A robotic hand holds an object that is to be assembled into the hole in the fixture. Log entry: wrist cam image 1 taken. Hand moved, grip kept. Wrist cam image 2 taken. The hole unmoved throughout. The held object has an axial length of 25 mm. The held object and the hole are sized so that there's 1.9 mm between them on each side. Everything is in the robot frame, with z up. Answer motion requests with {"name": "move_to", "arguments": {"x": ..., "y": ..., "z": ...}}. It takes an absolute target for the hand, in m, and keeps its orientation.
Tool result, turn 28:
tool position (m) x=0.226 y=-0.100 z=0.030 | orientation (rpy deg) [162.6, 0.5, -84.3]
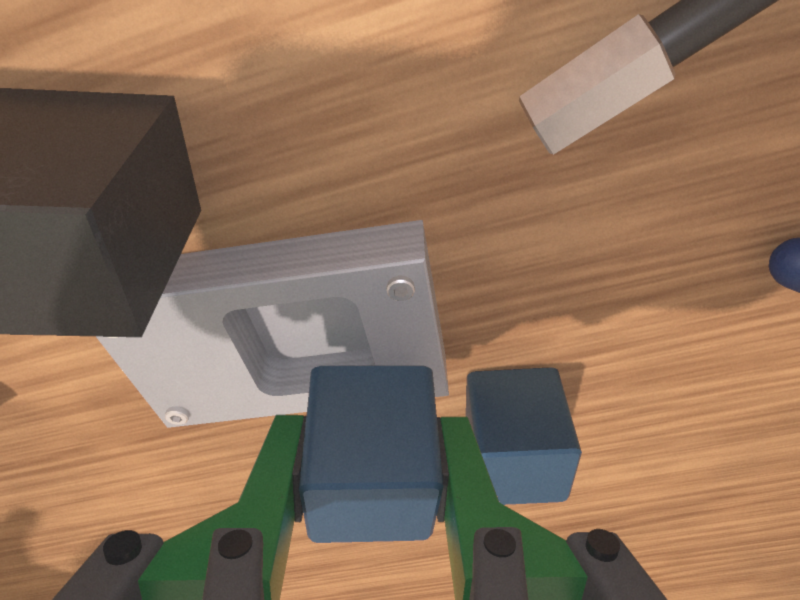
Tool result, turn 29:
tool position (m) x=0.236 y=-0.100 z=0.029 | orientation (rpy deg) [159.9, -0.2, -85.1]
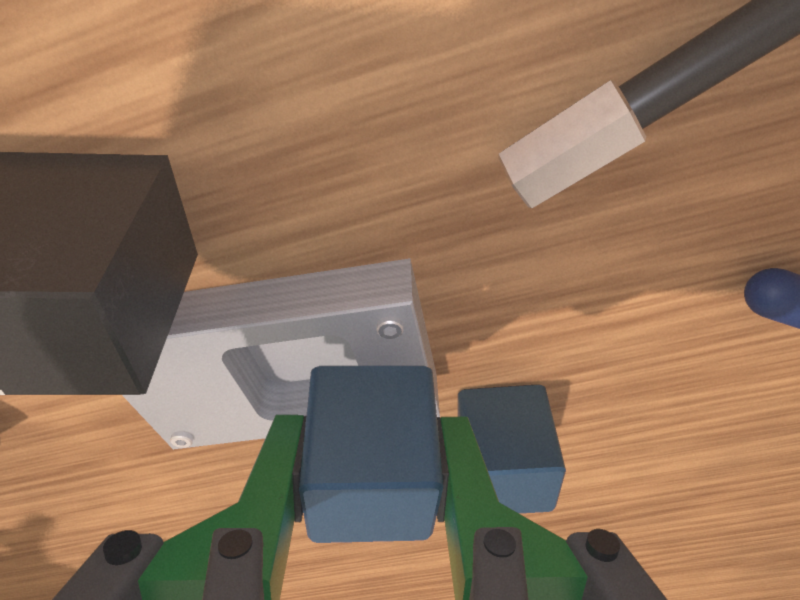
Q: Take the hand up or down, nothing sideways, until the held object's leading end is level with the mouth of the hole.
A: {"name": "move_to", "arguments": {"x": 0.236, "y": -0.100, "z": 0.022}}
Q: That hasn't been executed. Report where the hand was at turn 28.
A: x=0.226 y=-0.100 z=0.030
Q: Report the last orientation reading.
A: [159.9, -0.2, -85.1]
